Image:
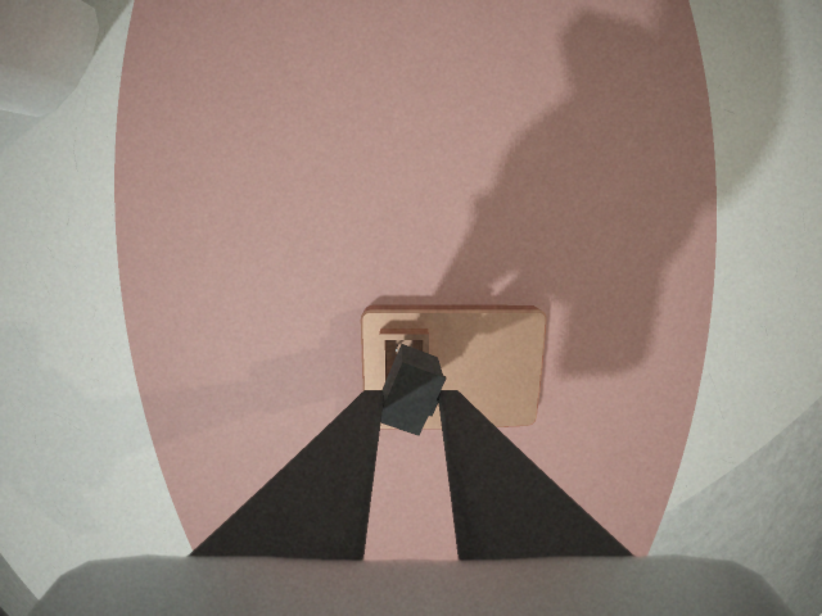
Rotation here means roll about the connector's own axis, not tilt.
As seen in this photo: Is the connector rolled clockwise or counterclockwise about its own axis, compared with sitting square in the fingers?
clockwise

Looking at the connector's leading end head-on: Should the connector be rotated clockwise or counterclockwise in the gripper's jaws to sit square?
clockwise
